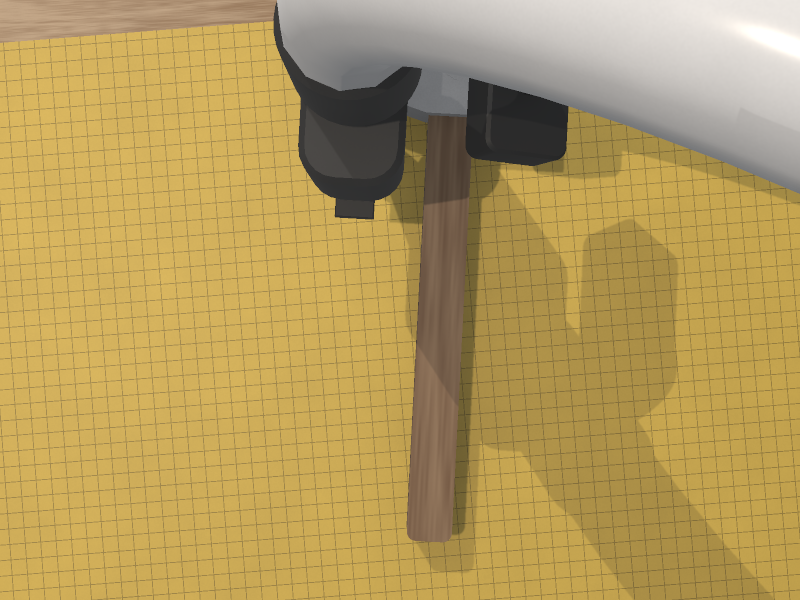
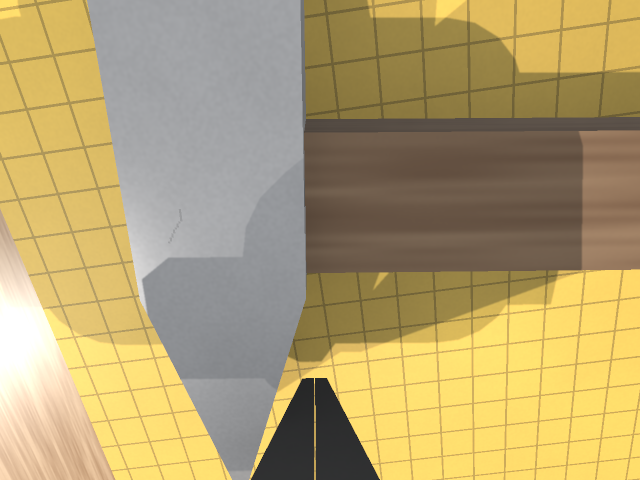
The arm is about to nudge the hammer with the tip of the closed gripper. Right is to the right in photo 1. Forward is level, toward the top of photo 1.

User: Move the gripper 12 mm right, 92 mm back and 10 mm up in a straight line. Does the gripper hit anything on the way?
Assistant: No.
